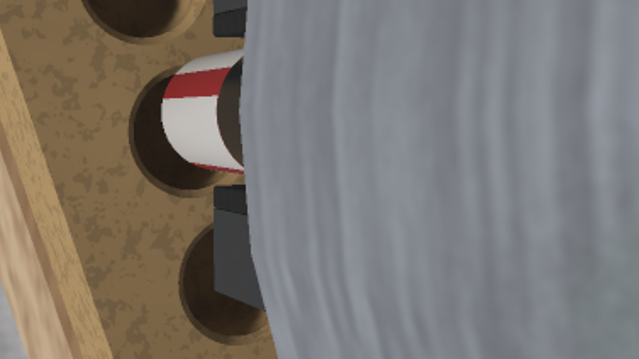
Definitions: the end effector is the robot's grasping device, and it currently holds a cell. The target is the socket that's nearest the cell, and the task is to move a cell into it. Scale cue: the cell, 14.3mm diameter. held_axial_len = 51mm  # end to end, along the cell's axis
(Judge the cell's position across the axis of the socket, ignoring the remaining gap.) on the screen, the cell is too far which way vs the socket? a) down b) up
b

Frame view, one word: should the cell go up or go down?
down

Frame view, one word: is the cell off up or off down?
up

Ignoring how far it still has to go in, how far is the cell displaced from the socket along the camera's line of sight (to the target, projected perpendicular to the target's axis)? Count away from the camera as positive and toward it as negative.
+2 mm

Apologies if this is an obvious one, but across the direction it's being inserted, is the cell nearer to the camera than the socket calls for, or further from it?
further

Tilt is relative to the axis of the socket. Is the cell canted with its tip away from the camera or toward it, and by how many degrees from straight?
Tip away from the camera, 4°

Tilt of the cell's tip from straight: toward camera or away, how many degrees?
Away, 4°
